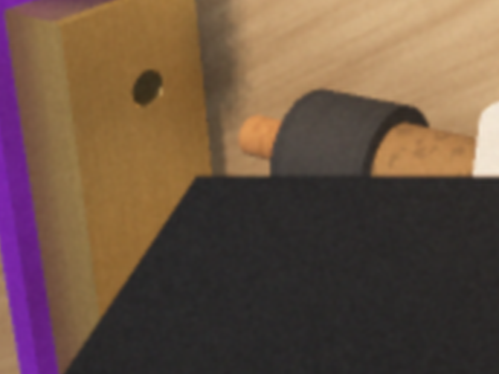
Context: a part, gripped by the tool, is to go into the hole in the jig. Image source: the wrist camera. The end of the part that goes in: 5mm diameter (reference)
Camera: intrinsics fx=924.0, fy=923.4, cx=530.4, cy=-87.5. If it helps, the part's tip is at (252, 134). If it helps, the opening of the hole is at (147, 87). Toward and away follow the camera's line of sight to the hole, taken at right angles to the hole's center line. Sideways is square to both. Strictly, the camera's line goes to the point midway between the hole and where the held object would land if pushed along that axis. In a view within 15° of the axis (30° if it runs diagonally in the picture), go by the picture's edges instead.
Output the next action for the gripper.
Swing the part's rear end 2° down in the image, pivoting on its tip. Move the part 2.2 mm up in the image and 6.7 mm farther from the camera. Then slide it straight in.
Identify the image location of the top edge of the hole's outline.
(154, 70)
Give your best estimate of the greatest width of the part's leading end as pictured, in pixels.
42
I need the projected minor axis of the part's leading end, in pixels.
26
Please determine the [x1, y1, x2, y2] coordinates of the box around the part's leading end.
[238, 114, 266, 155]
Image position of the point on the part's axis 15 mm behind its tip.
(349, 157)
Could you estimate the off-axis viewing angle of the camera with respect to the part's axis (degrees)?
49
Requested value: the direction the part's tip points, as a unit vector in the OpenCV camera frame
[-0.89, -0.07, 0.45]
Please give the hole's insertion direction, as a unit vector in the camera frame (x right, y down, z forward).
[-0.89, -0.11, 0.44]
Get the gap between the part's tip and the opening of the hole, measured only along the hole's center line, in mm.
26.3
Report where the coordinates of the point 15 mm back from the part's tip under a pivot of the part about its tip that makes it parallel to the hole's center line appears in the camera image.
(349, 162)
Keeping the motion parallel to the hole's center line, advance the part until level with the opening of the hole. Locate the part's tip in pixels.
(106, 93)
